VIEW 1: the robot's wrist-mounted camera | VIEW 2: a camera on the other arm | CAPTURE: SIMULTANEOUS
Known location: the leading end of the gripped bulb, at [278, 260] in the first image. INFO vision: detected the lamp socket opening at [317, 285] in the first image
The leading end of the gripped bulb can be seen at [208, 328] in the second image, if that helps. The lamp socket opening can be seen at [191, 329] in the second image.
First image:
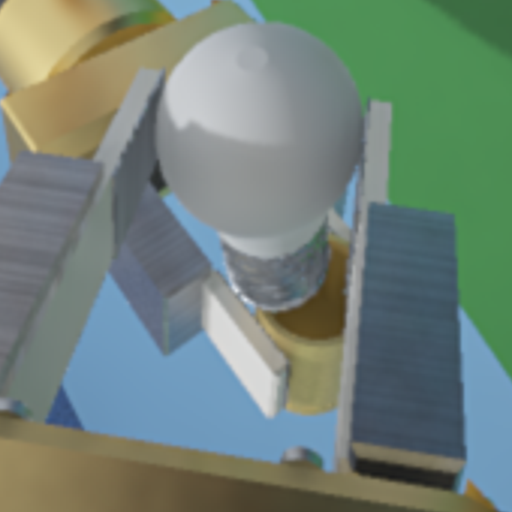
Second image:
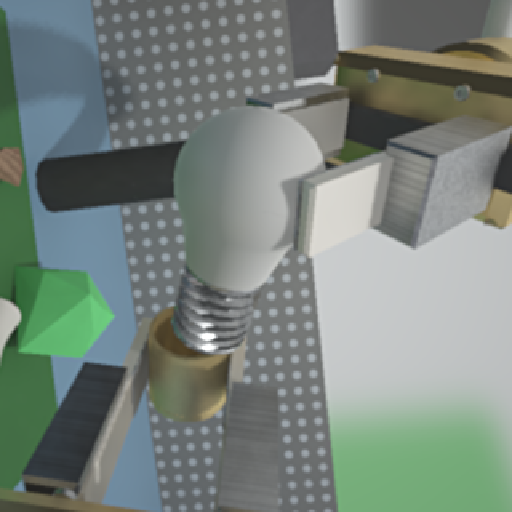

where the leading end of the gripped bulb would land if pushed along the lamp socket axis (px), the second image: [207, 346]
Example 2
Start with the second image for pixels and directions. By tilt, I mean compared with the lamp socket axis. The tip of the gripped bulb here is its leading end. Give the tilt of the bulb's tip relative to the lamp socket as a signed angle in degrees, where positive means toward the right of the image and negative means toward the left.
-9°
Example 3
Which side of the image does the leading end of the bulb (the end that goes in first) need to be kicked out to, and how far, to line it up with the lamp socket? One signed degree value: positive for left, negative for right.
-9°
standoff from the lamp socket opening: 7.7 mm
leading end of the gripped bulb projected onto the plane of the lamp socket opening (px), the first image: [277, 279]
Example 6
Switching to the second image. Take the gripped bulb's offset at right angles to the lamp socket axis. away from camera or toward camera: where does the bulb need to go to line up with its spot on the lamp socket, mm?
away from camera, 8.3 mm
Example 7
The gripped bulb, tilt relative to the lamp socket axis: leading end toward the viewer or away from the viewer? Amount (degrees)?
0 degrees
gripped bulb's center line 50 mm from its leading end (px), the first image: [262, 136]
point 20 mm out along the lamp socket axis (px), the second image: [193, 283]
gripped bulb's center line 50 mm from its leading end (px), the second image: [246, 194]
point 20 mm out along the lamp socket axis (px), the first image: [323, 234]
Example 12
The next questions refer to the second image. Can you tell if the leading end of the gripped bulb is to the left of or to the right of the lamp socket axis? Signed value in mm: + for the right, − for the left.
+5.8
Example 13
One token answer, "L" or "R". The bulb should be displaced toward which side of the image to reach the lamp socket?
L
